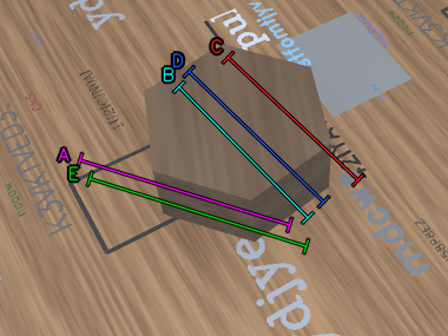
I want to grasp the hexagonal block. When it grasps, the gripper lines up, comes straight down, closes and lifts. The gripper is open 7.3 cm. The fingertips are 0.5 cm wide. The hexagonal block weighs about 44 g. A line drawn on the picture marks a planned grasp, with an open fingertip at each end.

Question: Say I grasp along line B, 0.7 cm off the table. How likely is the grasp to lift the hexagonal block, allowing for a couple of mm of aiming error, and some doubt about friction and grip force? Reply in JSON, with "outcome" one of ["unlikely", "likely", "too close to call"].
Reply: {"outcome": "likely"}
